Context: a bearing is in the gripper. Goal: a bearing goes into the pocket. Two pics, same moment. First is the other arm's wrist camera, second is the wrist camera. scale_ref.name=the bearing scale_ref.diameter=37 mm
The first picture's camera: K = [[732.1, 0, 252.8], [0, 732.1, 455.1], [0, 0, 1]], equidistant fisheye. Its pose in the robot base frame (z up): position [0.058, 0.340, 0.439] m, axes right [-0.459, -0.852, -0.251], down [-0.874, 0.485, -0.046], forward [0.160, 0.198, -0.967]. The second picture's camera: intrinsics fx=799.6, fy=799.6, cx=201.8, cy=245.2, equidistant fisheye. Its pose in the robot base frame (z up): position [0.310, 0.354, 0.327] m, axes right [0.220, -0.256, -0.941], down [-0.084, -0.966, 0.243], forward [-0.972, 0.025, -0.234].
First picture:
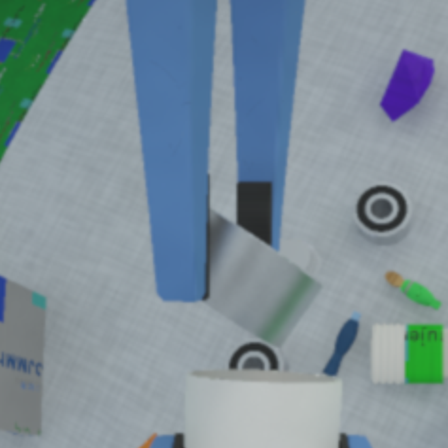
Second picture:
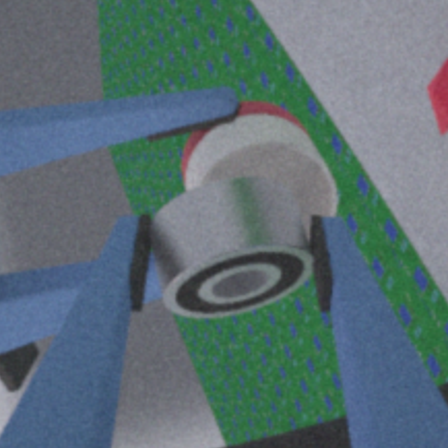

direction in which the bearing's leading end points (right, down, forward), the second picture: [-0.23, -0.87, 0.44]
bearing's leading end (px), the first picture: (217, 305)
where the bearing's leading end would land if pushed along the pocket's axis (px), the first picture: (214, 377)
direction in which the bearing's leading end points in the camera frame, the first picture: [-0.56, 0.80, 0.21]
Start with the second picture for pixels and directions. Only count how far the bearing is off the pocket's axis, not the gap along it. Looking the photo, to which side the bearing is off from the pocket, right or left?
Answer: Left
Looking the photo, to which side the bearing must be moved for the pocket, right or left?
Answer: Right
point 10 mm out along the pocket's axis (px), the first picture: (266, 336)
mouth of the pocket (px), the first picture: (264, 375)
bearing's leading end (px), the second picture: (221, 219)
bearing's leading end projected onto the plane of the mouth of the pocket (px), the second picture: (212, 186)
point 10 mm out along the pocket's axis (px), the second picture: (273, 227)
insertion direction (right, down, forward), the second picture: [-0.12, -0.52, 0.85]
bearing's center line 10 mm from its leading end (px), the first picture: (240, 270)
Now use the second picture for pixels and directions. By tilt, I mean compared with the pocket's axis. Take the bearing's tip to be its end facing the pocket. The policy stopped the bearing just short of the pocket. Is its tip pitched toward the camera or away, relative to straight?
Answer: Its tip is pitched toward the camera.
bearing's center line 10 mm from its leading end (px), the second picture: (231, 254)
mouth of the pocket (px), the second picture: (265, 209)
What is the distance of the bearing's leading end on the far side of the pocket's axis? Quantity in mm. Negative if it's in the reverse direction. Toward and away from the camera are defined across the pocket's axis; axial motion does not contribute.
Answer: -12
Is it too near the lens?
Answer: Yes
